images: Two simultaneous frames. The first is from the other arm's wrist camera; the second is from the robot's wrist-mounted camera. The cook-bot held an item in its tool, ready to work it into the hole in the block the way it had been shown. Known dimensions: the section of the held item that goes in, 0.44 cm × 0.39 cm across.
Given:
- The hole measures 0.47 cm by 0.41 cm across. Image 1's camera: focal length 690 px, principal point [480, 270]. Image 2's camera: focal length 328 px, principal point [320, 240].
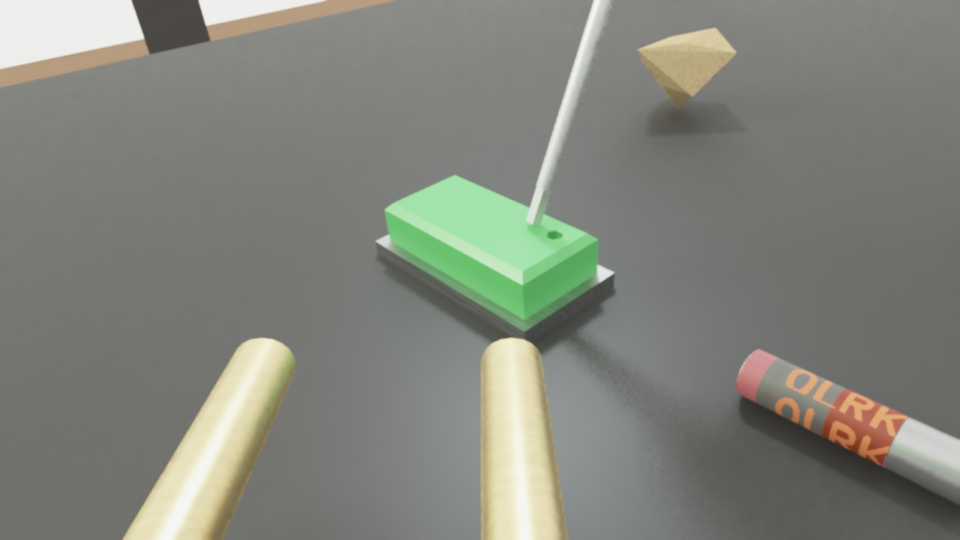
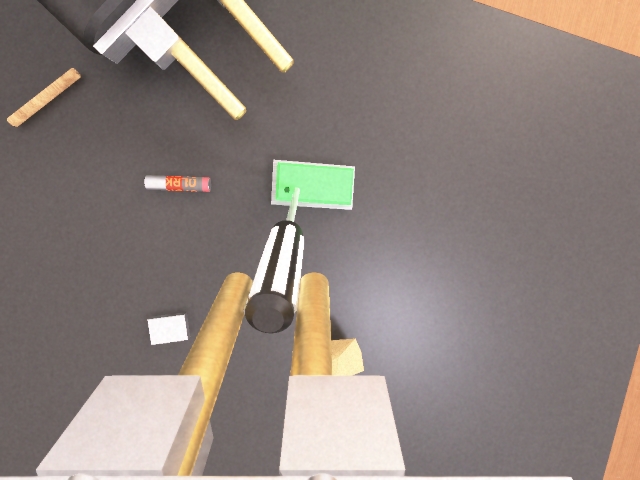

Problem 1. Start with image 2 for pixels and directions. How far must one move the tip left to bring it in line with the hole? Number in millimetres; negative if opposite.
7
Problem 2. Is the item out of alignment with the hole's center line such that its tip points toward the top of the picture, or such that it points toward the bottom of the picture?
Up
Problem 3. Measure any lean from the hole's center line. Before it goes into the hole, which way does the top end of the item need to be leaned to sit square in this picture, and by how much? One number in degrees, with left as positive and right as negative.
-6.9°
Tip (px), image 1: [533, 223]
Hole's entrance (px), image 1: [554, 234]
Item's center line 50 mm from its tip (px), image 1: [594, 29]
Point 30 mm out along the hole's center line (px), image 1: [552, 124]
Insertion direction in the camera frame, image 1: [0.08, 0.83, 0.55]
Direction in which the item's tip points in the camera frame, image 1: [-0.26, 0.88, 0.39]
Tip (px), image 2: [296, 189]
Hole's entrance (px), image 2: [286, 189]
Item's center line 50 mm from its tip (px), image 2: [291, 214]
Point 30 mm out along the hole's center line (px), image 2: [288, 186]
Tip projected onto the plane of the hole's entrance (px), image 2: [296, 189]
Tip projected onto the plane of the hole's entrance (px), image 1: [533, 225]
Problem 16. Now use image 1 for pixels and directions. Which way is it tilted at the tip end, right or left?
left
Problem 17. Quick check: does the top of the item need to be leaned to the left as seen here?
Yes.
